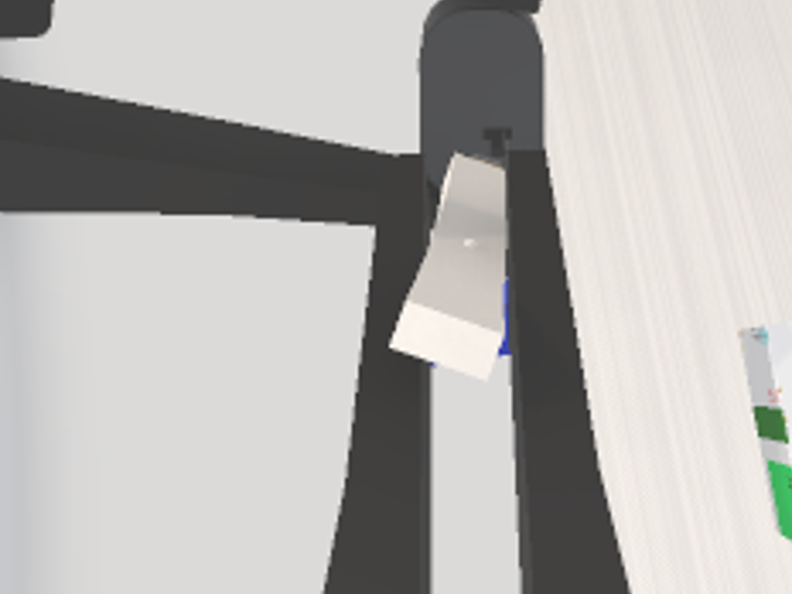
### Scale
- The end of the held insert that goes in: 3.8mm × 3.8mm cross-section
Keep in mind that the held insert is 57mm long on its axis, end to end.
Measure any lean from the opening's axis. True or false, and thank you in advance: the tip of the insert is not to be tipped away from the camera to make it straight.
True

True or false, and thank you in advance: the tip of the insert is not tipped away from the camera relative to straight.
False

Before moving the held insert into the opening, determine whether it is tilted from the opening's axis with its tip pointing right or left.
right

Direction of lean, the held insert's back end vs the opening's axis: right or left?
left

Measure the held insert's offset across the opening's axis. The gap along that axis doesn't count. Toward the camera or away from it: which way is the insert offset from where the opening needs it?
Toward

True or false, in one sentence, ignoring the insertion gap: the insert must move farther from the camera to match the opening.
True, it must move farther from the camera.

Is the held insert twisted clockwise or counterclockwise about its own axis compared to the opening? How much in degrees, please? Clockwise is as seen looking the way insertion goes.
Hard to tell from this view: somewhere between 33° clockwise and 0°. A closer look or another angle would help.

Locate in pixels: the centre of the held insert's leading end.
(483, 170)

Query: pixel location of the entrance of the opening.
(498, 142)

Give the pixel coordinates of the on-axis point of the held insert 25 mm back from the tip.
(471, 227)

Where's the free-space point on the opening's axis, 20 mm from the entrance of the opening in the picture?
(503, 186)

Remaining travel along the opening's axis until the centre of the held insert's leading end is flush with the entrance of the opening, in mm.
20 mm

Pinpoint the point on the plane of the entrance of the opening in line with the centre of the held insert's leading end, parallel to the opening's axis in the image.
(480, 129)

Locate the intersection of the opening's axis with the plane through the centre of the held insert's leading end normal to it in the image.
(503, 185)

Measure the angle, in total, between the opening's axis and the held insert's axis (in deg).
6
